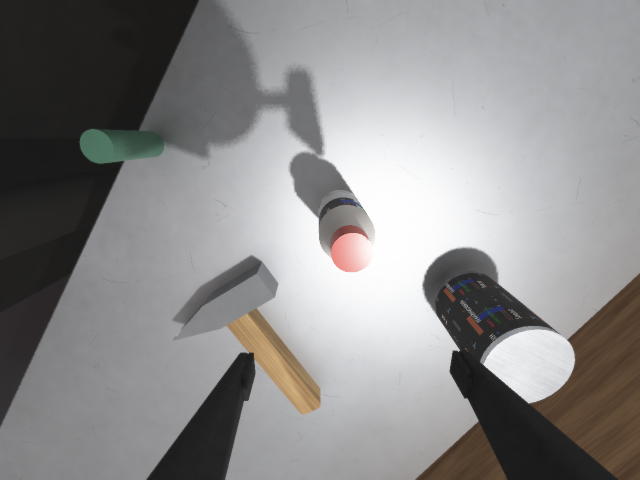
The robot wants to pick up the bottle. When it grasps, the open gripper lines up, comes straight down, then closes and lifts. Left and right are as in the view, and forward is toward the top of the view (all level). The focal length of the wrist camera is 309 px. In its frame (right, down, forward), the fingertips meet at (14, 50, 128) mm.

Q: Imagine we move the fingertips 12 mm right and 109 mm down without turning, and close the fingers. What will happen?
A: A finger catches its edge, and pushes it aside.
